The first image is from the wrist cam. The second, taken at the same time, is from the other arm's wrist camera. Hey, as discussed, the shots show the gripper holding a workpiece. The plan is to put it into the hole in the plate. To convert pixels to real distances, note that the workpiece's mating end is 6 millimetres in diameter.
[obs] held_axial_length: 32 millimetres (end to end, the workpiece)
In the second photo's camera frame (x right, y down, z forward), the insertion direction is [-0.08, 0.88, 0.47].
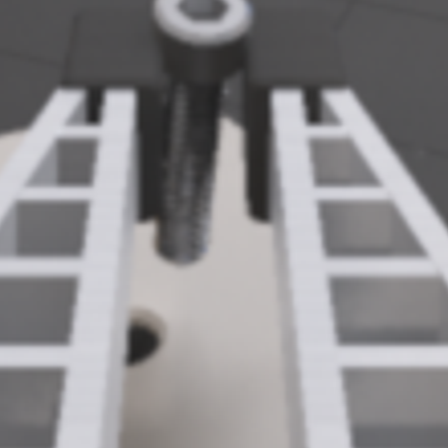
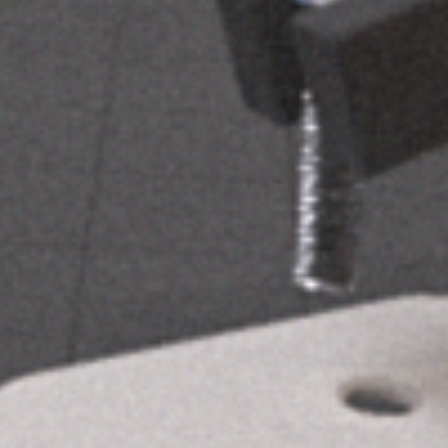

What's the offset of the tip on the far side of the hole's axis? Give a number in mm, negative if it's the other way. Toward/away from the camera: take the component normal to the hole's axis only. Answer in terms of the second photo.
4
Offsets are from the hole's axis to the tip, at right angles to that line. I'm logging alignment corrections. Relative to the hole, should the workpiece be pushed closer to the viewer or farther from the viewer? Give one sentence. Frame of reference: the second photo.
It should be pushed closer to the viewer.
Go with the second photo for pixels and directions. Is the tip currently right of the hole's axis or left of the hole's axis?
Left
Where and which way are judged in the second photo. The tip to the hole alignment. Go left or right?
Right
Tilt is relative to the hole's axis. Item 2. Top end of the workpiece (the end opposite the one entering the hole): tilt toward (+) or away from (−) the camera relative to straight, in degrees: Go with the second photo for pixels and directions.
-8.4°
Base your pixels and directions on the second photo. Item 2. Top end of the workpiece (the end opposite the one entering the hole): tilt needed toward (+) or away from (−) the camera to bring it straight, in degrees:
8.4°
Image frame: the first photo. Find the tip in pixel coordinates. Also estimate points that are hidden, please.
(180,247)
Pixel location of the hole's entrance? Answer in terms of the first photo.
(127,336)
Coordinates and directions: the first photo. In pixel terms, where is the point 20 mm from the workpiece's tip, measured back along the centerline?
(194,104)
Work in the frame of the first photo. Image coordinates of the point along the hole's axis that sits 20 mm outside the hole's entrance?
(109,194)
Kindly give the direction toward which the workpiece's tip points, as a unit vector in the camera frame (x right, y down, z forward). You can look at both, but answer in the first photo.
[-0.07, 0.82, 0.57]
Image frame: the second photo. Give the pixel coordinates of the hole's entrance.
(379,396)
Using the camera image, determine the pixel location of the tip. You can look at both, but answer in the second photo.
(327,282)
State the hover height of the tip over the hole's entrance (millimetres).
9
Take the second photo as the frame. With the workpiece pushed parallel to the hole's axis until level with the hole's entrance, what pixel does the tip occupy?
(318,371)
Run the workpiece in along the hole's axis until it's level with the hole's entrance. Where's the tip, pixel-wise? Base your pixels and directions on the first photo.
(187,310)
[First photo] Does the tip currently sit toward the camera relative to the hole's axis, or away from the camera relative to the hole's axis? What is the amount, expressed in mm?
3 mm away
